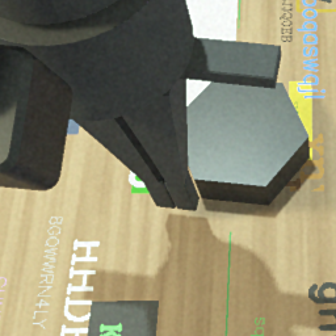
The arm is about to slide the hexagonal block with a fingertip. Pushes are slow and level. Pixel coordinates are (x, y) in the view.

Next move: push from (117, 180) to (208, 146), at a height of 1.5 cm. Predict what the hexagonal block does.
It slides along with almost no turn.
